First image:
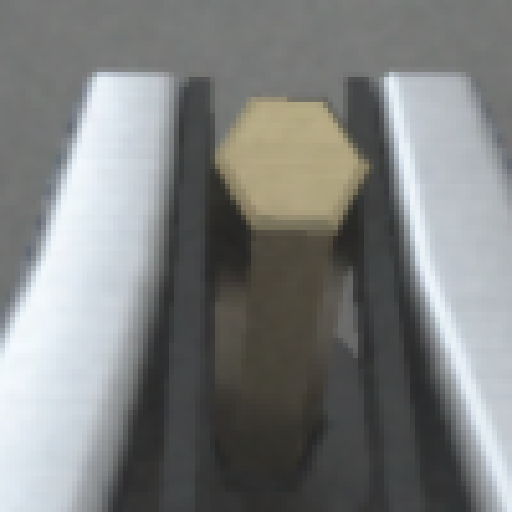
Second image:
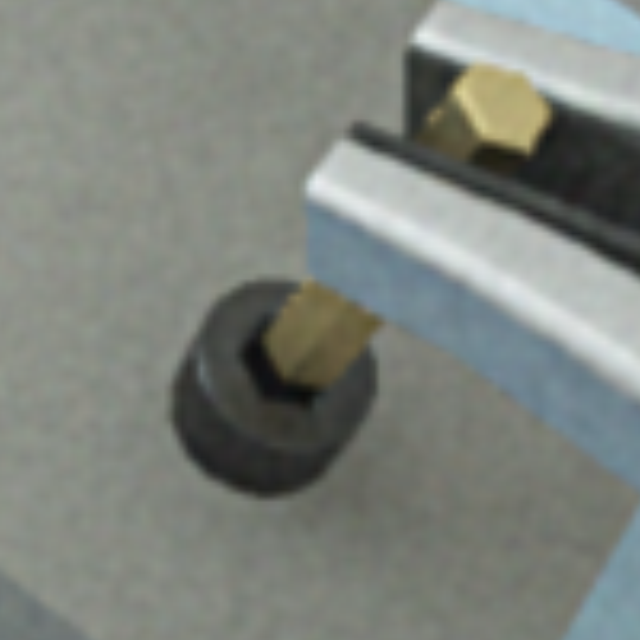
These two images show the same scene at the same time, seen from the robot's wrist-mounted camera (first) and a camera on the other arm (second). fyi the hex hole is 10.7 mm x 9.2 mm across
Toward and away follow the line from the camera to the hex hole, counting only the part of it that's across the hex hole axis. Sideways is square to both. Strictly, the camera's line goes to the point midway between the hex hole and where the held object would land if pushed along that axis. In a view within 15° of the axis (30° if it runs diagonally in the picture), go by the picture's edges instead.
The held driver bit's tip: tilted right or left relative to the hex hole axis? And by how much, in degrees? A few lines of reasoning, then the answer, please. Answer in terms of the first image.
Tip at (260, 415)
30 mm back along its center line: (278, 272)
If it were straight, that would be at (250, 237)
The difference has a component of 24.9 px right
At about 14.02 px/mm, that's 24.9 / 14.02 = 1.8 mm
Its tail end leans asin(1.8 / 30) = 3° that way, so its tip points left
=> left, 3°

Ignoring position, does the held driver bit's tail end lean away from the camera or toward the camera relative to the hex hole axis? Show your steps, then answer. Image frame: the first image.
If it were straight, the held driver bit would be seen about 21° from end-on
It's seen about 17° from end-on
Its tail end leans 21 - 17 = 4° toward the camera, so its tip points away from the camera
=> toward
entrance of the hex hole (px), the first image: (261, 423)
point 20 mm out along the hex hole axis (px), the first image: (255, 314)
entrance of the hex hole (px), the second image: (289, 361)
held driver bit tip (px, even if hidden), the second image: (304, 350)
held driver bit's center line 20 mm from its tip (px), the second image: (381, 256)
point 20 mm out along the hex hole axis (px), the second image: (346, 268)
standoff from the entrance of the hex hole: 3.4 mm
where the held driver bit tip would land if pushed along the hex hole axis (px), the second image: (294, 365)
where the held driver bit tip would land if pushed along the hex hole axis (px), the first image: (261, 432)
